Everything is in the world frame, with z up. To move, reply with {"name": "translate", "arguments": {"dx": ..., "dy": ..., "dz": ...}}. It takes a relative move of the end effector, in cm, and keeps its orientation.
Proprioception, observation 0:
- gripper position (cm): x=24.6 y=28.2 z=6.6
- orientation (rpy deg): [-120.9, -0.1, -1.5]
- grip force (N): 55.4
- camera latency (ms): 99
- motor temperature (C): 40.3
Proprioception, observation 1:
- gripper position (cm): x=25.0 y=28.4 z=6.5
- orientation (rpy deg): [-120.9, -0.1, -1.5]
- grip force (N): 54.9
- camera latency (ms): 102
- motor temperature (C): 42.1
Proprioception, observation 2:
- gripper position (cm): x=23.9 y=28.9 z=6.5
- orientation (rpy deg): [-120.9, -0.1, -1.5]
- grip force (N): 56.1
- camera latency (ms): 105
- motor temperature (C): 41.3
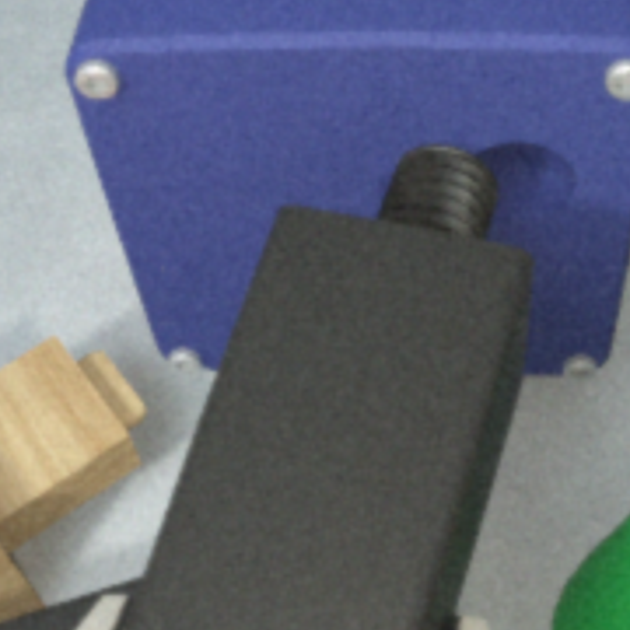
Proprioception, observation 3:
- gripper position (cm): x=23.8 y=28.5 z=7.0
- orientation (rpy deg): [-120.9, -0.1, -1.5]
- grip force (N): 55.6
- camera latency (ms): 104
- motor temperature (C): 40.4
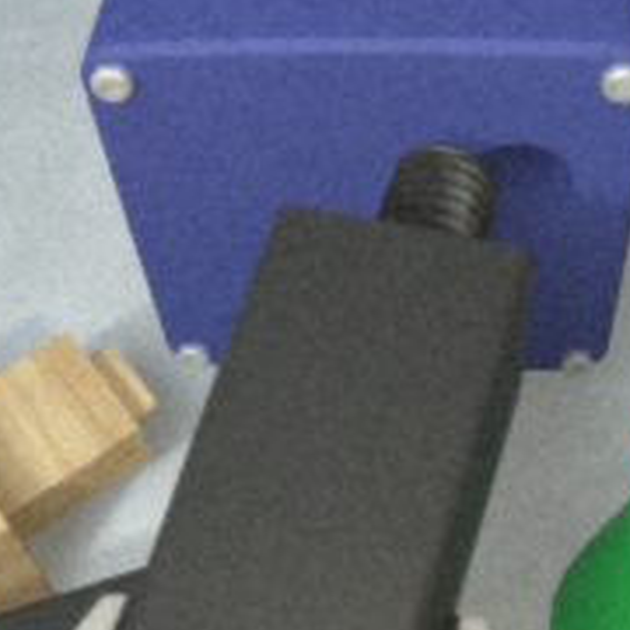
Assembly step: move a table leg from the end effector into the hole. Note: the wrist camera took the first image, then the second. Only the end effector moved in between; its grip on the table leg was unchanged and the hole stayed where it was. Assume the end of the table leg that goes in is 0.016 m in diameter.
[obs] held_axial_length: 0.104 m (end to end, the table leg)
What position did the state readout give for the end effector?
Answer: x=23.8 y=28.5 z=7.0
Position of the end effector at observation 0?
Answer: x=24.6 y=28.2 z=6.6
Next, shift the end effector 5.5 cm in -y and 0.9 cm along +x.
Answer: {"name": "translate", "arguments": {"dx": 0.9, "dy": -5.5, "dz": 0.0}}
